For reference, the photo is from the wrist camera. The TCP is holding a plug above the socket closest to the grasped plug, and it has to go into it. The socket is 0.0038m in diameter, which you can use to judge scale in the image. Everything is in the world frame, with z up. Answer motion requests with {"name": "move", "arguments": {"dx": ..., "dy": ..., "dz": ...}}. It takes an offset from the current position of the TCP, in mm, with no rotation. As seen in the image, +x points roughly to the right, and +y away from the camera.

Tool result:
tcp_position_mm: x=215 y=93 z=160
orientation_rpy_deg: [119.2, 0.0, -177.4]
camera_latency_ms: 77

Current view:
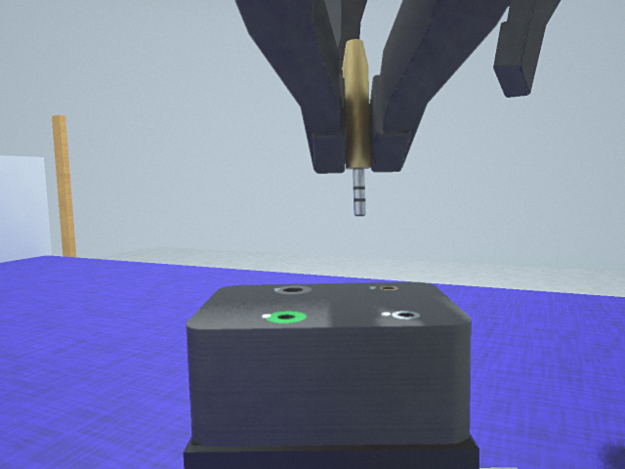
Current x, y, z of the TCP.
x=215 y=93 z=160
